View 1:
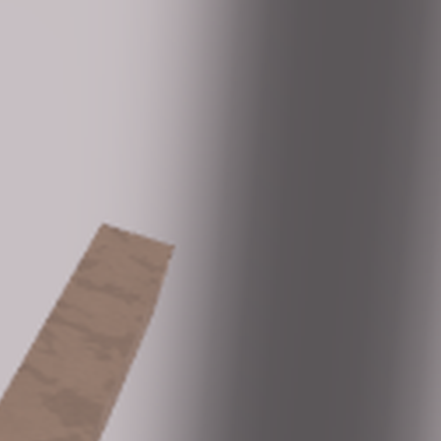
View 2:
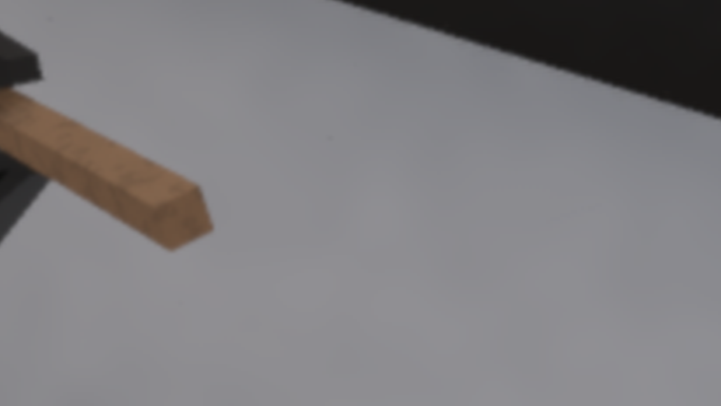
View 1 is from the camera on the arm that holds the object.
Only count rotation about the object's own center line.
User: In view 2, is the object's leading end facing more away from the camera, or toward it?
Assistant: toward

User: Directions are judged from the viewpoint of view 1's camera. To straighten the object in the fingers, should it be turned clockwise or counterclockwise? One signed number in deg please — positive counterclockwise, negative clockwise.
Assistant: 14
